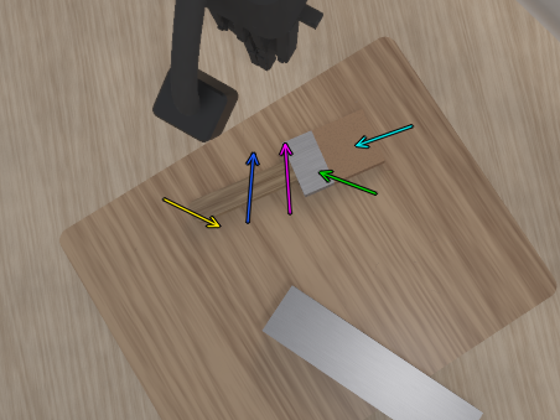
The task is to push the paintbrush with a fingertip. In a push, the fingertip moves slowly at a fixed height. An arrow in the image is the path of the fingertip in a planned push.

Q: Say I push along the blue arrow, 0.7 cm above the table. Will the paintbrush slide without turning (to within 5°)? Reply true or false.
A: false

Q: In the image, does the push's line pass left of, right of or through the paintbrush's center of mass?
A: Left of it

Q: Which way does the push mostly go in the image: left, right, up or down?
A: up

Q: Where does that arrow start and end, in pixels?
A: From (247, 222) to (253, 154)
